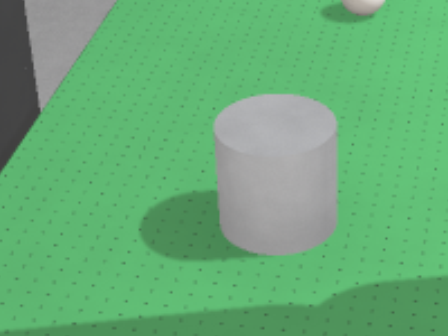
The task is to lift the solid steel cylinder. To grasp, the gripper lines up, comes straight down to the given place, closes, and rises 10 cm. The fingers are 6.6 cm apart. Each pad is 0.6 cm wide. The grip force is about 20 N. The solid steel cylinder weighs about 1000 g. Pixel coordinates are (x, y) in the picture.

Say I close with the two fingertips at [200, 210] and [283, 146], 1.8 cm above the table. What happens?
It slips out of the fingers as they lift.
